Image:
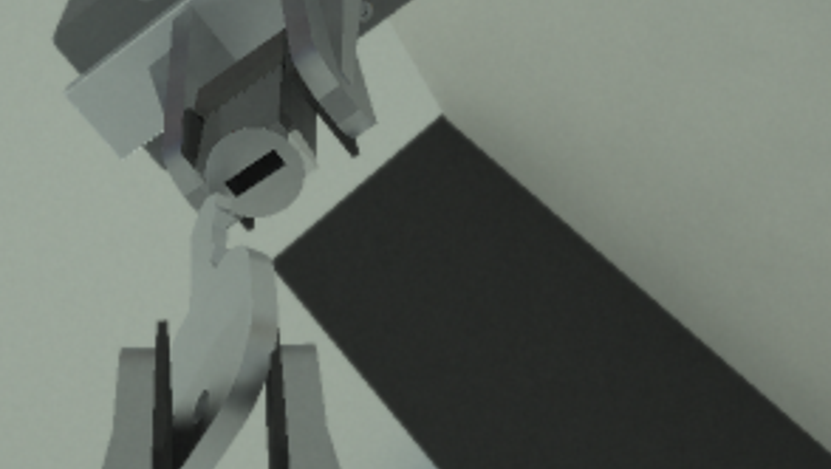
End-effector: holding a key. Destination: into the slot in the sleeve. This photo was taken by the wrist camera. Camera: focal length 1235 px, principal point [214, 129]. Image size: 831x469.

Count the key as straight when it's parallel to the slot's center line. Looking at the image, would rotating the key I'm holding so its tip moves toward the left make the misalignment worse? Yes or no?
Yes
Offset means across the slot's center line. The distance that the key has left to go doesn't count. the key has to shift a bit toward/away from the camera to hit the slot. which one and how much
toward, 5.0 mm
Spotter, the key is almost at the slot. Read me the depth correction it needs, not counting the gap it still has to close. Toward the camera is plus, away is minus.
+5.0 mm
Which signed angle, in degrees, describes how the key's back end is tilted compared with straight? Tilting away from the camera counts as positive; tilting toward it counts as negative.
+6°
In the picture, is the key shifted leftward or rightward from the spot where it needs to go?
It's shifted leftward.
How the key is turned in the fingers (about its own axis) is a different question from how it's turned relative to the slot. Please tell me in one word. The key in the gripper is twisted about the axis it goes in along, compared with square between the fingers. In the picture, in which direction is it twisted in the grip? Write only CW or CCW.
CW
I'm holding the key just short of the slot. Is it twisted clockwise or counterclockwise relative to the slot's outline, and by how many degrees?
Counterclockwise, 25 degrees.
